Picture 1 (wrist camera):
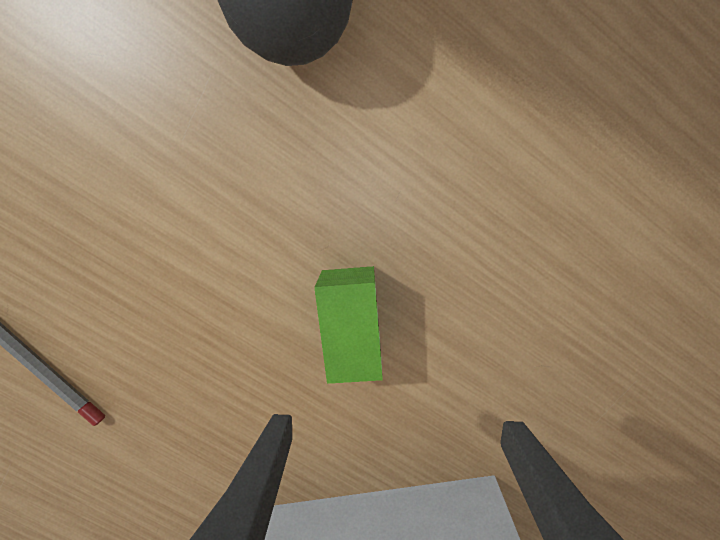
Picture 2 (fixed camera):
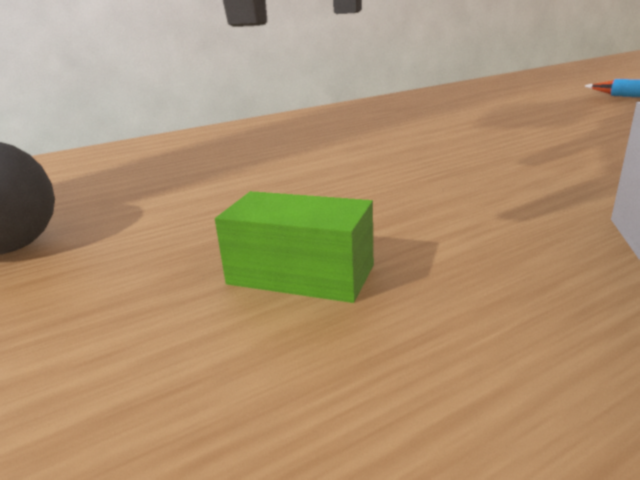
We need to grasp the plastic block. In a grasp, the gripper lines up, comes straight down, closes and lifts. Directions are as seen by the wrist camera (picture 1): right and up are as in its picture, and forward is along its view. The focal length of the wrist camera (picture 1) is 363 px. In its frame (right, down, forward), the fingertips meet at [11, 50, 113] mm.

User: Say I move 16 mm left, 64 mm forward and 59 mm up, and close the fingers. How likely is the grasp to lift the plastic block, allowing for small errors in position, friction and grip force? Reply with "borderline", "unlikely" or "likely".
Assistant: unlikely

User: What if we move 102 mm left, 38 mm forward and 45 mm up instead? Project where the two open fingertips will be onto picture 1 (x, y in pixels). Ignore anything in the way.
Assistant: [64, 278] and [219, 282]

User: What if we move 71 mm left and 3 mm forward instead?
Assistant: [74, 421] and [275, 427]
